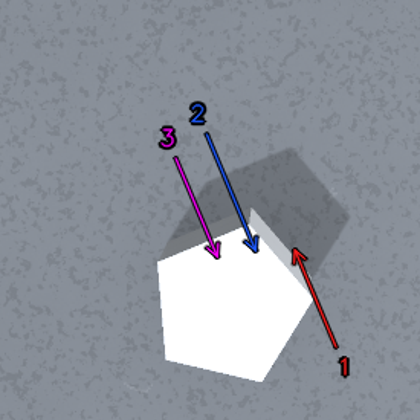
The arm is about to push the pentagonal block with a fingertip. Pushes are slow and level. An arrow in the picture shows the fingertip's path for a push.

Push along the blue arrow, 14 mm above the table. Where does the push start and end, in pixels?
From [206, 134] to [255, 250]

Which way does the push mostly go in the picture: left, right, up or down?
down

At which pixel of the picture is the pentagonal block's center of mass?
[231, 293]

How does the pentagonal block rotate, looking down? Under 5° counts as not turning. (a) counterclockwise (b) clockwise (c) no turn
b
